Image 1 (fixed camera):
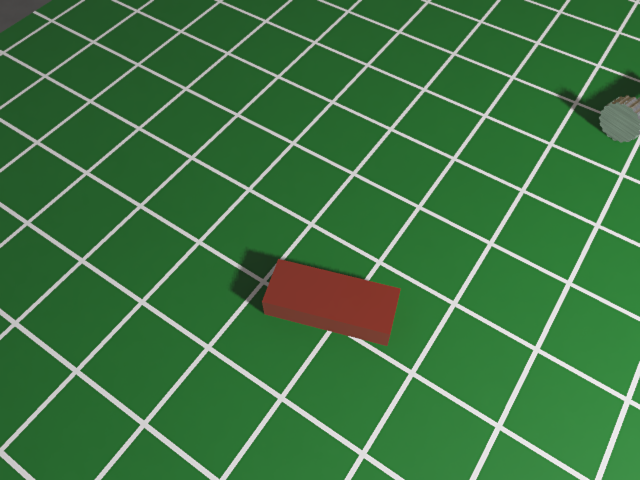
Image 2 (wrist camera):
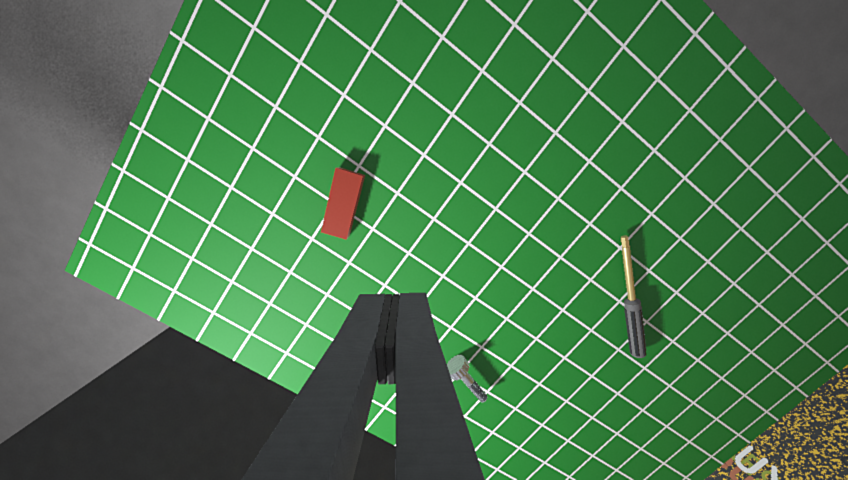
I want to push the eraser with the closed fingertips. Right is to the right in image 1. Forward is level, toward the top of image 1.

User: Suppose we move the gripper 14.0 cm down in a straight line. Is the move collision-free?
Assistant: Yes
